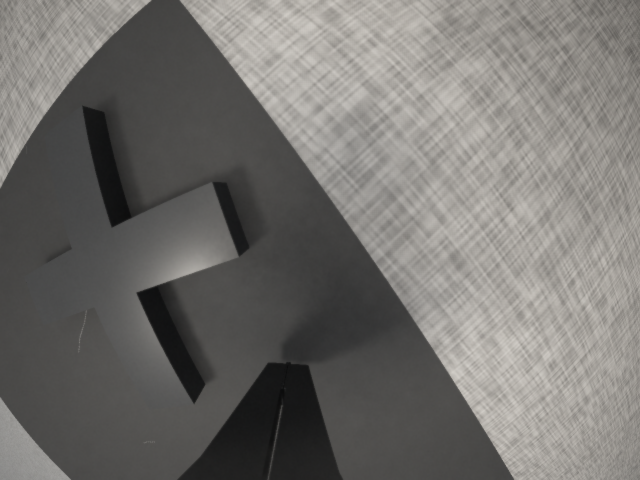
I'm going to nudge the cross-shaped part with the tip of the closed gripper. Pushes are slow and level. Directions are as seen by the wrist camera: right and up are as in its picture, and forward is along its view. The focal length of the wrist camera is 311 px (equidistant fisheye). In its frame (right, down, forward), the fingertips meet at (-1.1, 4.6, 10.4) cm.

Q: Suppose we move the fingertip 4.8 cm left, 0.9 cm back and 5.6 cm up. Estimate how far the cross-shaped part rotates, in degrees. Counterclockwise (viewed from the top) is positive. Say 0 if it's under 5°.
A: 26
